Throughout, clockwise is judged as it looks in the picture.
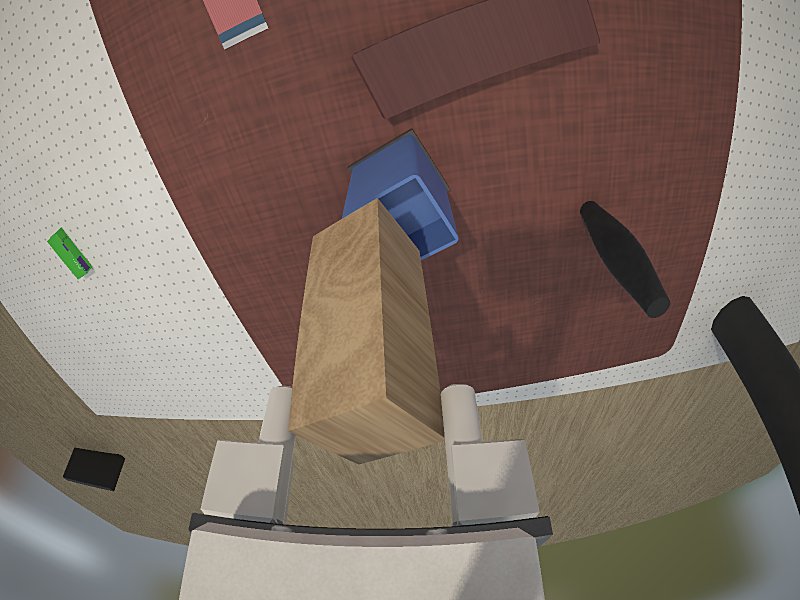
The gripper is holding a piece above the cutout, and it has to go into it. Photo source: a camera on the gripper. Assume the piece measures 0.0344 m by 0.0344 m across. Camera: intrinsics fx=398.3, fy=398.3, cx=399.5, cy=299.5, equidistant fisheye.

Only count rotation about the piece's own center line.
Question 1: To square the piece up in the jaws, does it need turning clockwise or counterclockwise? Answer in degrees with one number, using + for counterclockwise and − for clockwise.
-31
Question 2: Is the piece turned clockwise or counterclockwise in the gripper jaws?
Counterclockwise
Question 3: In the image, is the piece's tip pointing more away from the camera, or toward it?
Away
